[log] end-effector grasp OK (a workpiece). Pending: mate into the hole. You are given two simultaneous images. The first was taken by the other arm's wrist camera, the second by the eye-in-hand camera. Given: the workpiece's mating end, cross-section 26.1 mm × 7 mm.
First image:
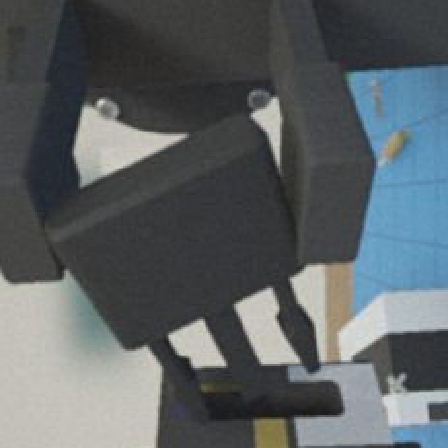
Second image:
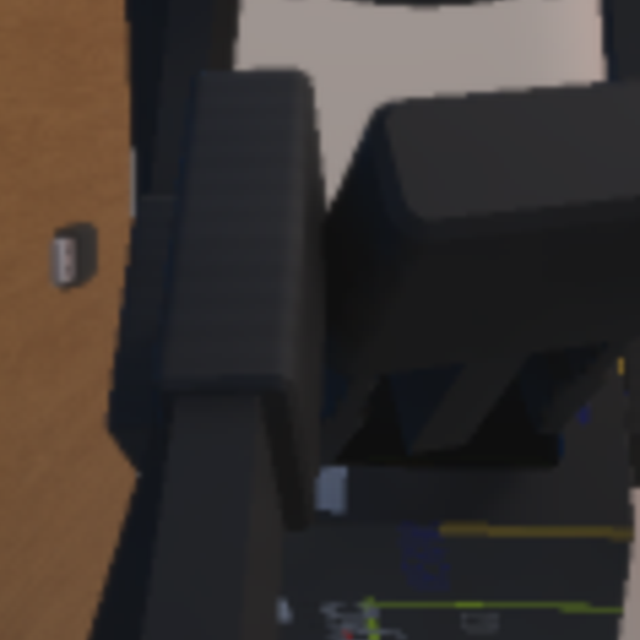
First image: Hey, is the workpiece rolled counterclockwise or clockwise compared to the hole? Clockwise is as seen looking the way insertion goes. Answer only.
Counterclockwise
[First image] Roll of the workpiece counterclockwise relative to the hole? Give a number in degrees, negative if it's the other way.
+15
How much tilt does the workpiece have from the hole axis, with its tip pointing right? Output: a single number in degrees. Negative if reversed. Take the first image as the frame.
+17
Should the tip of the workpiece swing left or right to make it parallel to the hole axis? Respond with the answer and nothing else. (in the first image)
Left
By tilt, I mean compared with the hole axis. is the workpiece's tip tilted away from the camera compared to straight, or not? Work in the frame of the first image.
yes
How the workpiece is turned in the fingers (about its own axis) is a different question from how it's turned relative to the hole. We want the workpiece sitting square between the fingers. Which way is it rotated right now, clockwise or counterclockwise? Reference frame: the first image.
Right now it's rotated counterclockwise, by 14°.
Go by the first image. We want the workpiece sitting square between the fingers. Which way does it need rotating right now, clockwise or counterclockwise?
It needs rotating clockwise, by 14°.
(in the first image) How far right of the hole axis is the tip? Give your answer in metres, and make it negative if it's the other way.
-0.0020
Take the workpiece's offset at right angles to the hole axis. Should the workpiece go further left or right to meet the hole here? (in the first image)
right
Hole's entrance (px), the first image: (265, 400)
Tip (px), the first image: (254, 384)
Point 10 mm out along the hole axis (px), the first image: (266, 362)
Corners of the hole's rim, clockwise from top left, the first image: (189, 384), (338, 379), (346, 416), (188, 421)
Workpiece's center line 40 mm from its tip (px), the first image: (164, 201)
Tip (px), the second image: (424, 409)
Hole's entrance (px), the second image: (403, 417)
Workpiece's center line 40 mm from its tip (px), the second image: (571, 180)
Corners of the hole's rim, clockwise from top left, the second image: (252, 368), (559, 372), (564, 470), (243, 464)
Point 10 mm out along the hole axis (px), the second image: (397, 369)
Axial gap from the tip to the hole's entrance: 0.0037 m
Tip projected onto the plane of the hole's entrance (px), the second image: (426, 426)
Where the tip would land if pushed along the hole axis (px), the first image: (254, 397)
